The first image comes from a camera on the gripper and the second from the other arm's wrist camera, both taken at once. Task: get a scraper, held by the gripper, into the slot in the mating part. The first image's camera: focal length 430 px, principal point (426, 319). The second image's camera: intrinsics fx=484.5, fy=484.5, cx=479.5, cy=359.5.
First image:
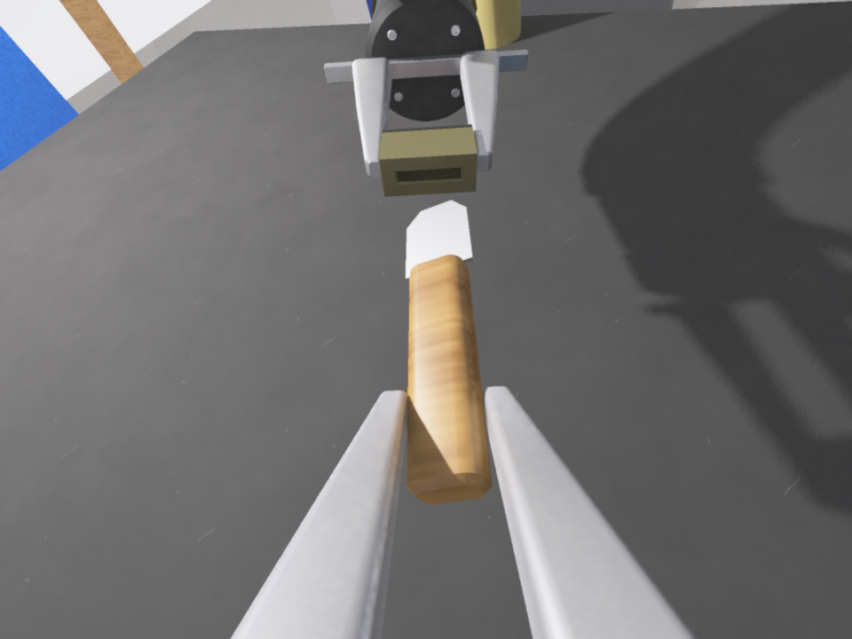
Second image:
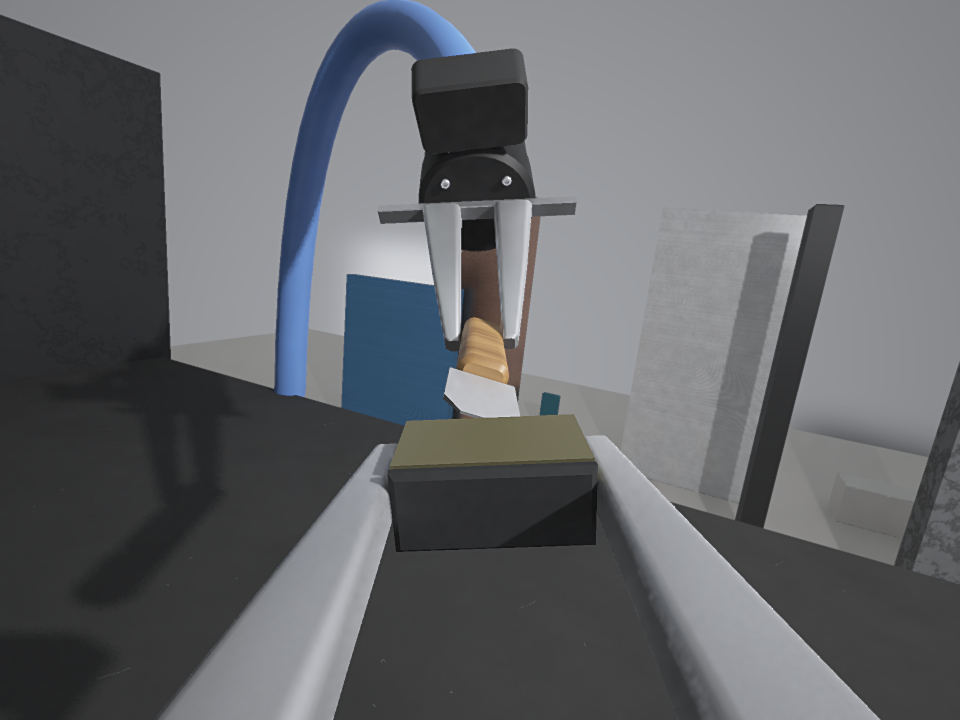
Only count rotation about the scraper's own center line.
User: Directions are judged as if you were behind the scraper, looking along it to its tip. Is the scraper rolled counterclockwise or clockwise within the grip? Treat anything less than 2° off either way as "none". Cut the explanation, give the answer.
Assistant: Counterclockwise
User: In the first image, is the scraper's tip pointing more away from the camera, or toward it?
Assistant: Away
